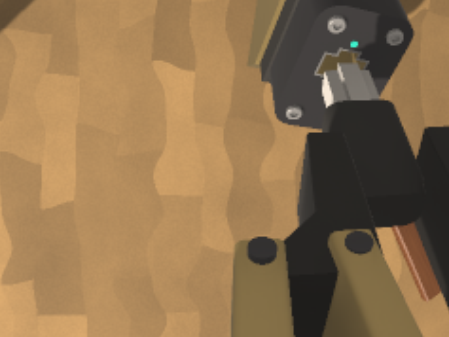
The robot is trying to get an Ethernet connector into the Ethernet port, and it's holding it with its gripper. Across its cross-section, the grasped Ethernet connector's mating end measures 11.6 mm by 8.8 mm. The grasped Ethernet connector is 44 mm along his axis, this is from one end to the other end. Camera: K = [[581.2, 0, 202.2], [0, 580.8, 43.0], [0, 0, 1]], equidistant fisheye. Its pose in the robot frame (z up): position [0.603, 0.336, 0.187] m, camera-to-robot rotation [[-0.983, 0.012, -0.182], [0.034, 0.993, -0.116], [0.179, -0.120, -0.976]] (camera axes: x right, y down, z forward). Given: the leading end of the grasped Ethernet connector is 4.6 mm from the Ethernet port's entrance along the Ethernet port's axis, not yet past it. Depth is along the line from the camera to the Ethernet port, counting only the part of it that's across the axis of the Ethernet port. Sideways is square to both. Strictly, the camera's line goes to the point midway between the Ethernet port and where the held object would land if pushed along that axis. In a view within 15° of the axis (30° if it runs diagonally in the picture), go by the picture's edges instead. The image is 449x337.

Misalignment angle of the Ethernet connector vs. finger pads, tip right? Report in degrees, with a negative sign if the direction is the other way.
0
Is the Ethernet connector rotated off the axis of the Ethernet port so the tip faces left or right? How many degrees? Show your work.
Tip at [344, 79]
30 mm back along its center line: [372, 162]
If it were straight, that would be at [368, 170]
The difference has a component of 5.6 px right
At about 4.5 px/mm, that's 5.6 / 4.5 = 1.2 mm
Its back end leans asin(1.2 / 30) = 2° that way, so its tip points left
Final answer: left, 2°
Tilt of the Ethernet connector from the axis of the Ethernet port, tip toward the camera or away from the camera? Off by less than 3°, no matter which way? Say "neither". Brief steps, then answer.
If it were straight, the Ethernet connector would be seen about 44° from end-on
It's seen about 40° from end-on
Its back end leans 44 - 40 = 4° toward the camera, so its tip points away from the camera
Final answer: away
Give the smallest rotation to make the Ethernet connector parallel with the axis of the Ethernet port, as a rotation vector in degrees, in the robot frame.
[-5, 1, 0]
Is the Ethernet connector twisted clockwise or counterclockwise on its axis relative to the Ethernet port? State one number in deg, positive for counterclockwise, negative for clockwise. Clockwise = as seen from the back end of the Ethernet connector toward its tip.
14
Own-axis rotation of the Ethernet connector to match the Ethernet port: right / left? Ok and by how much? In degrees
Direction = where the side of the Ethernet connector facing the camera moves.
right, 14°
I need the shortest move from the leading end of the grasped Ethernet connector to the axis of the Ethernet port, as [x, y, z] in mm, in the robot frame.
[0.0, 0.0, 0.0]
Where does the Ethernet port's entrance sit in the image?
[341, 67]
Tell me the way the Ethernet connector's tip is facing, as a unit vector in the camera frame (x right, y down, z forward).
[-0.02, -0.55, 0.83]
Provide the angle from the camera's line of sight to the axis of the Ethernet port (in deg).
43°
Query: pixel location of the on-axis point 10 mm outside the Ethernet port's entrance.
[348, 94]
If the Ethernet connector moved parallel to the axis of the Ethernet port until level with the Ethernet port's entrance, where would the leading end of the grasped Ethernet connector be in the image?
[341, 68]
